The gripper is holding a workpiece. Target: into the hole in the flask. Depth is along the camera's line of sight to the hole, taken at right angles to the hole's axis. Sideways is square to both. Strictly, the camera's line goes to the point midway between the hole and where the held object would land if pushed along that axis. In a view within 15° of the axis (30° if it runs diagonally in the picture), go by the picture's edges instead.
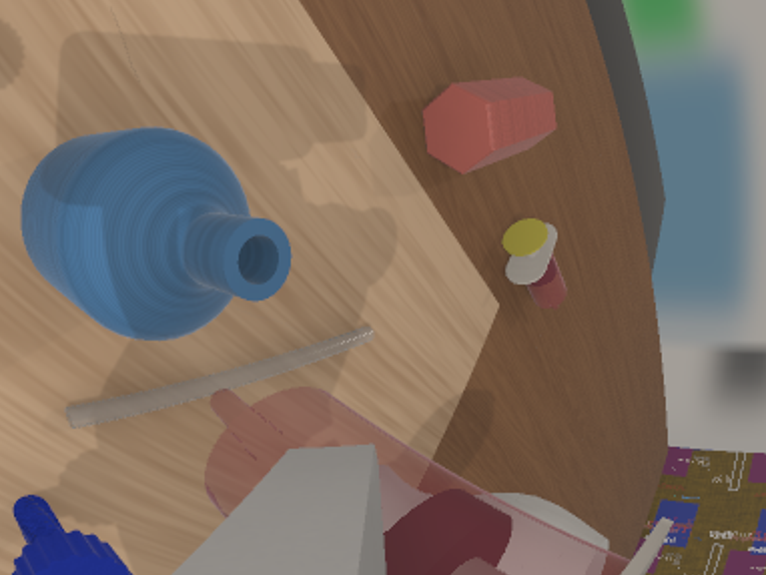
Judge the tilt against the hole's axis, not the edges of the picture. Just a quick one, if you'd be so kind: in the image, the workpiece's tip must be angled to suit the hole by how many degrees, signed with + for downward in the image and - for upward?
+11°
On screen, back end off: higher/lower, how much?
Lower, 11°
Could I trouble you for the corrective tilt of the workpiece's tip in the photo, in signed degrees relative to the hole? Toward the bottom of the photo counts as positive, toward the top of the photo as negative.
+11°
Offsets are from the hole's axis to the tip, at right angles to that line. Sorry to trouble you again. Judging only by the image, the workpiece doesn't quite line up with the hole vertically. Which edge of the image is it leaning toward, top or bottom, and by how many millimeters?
Bottom, 24 mm
